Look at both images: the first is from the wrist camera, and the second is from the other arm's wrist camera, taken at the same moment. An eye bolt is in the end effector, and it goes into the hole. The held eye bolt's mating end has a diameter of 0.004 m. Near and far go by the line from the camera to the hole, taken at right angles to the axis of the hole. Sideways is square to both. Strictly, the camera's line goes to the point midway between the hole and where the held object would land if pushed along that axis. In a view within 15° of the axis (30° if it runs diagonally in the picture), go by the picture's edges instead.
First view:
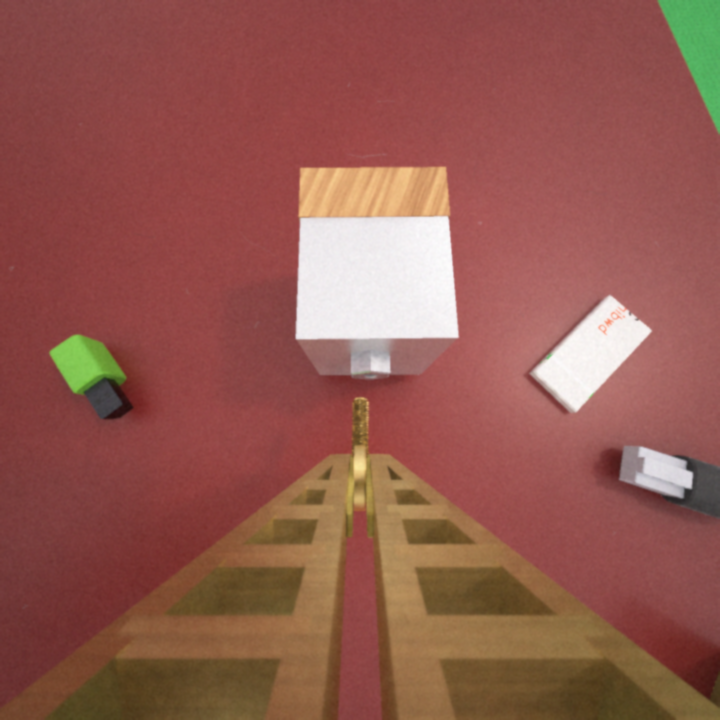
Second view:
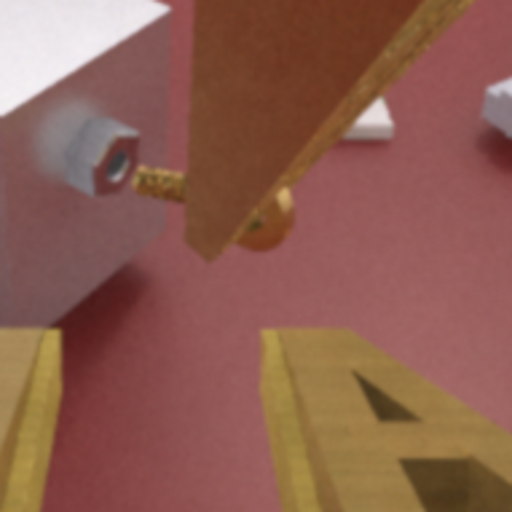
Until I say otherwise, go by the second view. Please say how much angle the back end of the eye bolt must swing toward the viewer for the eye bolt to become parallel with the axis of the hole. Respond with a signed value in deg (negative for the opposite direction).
-14.8

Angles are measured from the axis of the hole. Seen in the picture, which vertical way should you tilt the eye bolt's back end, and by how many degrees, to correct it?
Down, 12.5°

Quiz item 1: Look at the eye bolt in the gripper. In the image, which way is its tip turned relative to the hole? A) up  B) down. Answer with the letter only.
B

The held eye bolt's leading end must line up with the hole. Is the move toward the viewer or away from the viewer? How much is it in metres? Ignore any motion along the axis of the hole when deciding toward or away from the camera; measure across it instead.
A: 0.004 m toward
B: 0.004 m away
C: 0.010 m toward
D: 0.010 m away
B
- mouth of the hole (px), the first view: (370, 376)
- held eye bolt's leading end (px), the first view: (360, 400)
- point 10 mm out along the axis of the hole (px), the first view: (371, 415)
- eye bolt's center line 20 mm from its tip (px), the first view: (359, 485)
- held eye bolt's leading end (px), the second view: (142, 181)
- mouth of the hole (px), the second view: (118, 165)
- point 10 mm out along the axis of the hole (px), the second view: (173, 194)
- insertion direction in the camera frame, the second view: [-0.78, -0.32, 0.54]
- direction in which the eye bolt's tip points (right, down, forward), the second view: [-0.73, -0.02, 0.68]
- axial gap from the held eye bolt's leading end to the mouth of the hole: 0.007 m
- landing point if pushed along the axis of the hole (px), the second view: (105, 161)
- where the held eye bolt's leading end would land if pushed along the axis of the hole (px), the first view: (360, 374)
